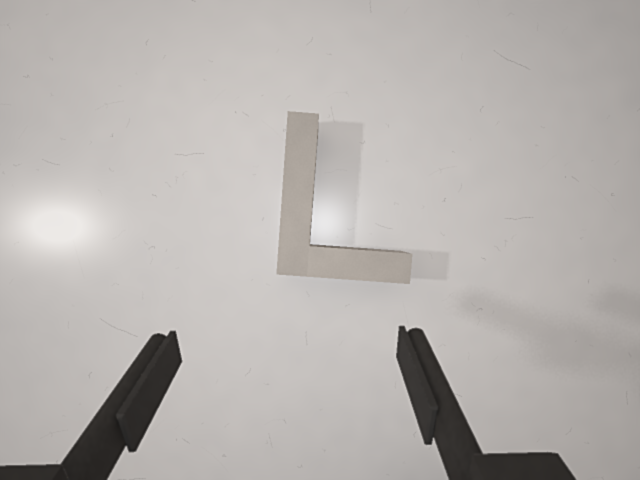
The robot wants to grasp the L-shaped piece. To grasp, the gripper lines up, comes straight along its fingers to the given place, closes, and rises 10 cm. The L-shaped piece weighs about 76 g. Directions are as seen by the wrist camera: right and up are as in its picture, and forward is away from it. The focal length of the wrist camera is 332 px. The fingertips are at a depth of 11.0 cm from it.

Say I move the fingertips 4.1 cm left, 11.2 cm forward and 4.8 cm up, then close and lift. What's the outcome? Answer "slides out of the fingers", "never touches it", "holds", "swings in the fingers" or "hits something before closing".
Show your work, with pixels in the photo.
Open fingertips: [188, 220] and [296, 218]
Their height above the table: 0.8 cm
Way in: a finger hits the L-shaped piece at [297, 239].
Answer: hits something before closing

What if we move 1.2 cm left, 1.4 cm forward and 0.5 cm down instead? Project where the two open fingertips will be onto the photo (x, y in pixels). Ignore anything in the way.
[164, 347] and [356, 343]

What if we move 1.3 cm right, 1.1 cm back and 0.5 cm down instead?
[207, 374] and [448, 368]

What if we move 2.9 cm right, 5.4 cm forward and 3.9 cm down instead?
[285, 390] and [430, 386]

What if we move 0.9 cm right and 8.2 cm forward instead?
[255, 300] and [379, 297]
